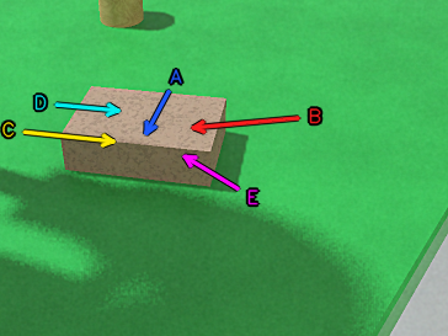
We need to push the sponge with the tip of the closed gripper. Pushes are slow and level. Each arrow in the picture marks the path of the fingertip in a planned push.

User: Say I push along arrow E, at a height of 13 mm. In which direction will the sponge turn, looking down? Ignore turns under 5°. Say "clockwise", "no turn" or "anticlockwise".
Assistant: no turn
